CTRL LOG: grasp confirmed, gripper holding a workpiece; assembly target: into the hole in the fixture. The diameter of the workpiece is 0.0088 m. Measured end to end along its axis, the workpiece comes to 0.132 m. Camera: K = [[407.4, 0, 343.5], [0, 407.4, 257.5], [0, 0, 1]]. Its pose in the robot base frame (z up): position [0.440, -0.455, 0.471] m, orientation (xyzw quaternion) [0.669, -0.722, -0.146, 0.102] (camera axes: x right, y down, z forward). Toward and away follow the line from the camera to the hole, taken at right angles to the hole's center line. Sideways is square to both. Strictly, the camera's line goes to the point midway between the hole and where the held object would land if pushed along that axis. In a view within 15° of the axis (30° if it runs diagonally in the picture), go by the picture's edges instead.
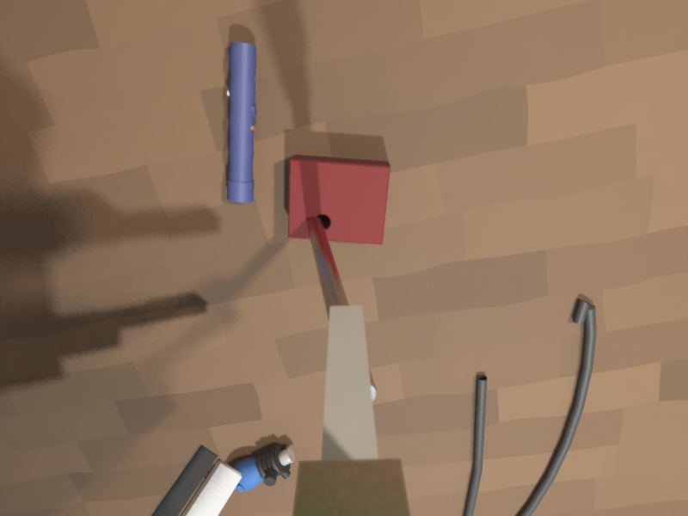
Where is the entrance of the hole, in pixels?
[322, 222]

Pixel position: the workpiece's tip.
[314, 223]

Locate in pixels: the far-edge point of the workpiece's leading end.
[311, 230]

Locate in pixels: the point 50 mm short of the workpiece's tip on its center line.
[325, 263]

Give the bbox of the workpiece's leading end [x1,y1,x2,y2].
[306, 216, 322, 231]

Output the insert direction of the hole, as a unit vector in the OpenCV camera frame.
[0.05, -0.35, 0.94]

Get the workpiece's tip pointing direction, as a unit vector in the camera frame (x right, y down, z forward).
[-0.16, -0.43, 0.89]

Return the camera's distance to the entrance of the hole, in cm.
23.4 cm

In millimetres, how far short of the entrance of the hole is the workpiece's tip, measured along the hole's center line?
3.7 mm

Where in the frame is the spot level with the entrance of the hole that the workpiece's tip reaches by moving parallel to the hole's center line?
[315, 222]

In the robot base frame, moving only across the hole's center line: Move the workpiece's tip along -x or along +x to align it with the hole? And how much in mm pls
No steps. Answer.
-x, 0.4 mm

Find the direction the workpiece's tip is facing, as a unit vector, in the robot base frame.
[0.11, 0.20, -0.97]

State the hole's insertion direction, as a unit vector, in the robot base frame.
[0.00, 0.00, -1.00]

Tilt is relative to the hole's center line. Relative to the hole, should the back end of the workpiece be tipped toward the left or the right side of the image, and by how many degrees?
Toward the left side, 13 degrees

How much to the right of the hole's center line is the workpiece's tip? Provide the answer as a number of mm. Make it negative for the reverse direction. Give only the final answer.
-3.7

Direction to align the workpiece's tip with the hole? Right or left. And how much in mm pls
right, 3.7 mm
